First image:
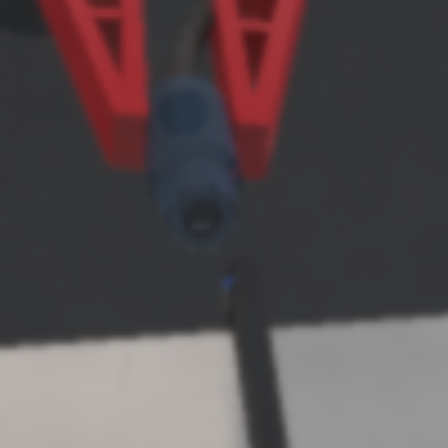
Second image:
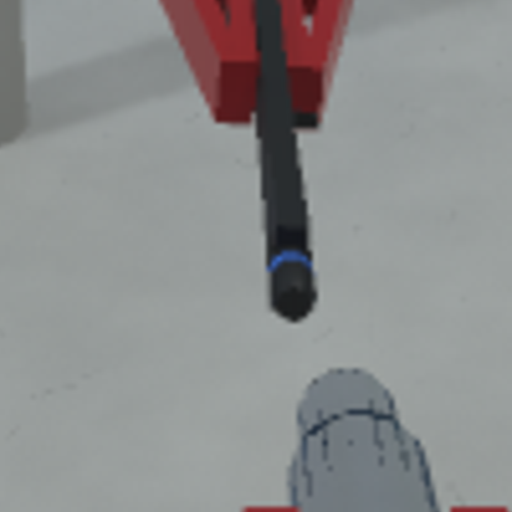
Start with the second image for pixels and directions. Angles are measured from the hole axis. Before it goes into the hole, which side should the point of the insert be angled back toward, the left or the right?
It should be angled back toward the right.
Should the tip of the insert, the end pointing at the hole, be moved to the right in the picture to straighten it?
Yes
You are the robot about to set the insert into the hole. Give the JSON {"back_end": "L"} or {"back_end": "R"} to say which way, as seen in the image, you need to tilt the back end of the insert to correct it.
{"back_end": "L"}
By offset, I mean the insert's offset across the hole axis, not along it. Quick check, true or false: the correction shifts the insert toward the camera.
False
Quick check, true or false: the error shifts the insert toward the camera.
True
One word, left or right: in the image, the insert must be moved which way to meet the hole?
right
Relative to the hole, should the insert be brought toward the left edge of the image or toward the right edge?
It should be brought toward the right edge.
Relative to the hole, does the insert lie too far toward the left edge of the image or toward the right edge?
It lies too far toward the left edge.
